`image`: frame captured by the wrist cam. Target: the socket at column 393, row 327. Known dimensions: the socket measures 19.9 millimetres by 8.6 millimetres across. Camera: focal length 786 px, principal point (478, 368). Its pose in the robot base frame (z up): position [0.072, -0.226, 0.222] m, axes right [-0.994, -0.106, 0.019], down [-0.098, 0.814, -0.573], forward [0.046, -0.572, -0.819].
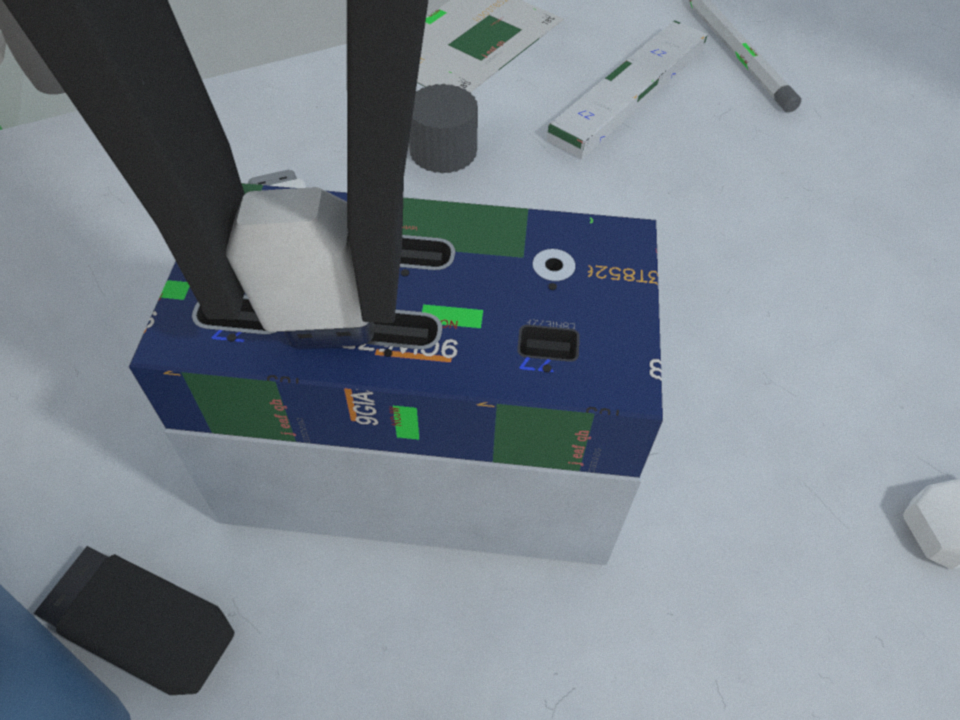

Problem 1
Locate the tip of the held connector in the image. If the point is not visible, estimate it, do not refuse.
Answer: (331, 333)

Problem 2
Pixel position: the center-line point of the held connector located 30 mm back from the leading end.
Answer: (292, 236)

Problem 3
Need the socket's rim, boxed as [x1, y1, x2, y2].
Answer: [348, 310, 438, 345]

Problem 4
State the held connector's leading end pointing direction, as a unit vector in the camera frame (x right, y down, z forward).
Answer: [0.10, 0.58, 0.81]

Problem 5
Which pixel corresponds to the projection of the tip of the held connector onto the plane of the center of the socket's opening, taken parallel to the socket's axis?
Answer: (332, 337)

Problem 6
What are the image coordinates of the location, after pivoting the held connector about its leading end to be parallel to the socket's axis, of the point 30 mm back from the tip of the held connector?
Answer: (310, 237)

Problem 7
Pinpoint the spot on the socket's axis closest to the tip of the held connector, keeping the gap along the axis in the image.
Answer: (393, 324)

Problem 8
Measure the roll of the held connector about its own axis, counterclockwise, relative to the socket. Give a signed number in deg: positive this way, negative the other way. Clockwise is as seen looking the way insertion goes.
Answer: 5

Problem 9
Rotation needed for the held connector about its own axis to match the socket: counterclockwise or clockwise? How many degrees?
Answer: Clockwise, 5°

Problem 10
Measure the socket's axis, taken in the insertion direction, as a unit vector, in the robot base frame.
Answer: [0.00, 0.00, -1.00]

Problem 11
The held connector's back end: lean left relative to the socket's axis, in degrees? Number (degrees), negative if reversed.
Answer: 7

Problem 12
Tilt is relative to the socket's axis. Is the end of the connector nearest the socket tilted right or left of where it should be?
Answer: right

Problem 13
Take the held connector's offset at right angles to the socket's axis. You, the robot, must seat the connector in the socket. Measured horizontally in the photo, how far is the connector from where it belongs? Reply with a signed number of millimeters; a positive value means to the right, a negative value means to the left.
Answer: -14 mm

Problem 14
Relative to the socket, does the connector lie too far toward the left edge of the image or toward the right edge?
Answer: It lies too far toward the left edge.

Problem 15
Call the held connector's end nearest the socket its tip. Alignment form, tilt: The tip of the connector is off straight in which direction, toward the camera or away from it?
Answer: The tip is off straight by 2° toward the camera.

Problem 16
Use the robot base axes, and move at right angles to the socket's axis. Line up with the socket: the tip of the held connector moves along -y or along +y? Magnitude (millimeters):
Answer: -y, 4 mm

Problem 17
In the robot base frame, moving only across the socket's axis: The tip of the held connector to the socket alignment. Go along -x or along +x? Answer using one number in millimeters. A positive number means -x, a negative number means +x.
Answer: 13

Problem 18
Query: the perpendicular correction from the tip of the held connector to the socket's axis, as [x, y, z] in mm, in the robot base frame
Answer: [-12.9, -4.2, 0.0]

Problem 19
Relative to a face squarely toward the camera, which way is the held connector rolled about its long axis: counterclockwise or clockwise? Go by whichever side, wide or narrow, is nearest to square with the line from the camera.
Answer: Clockwise
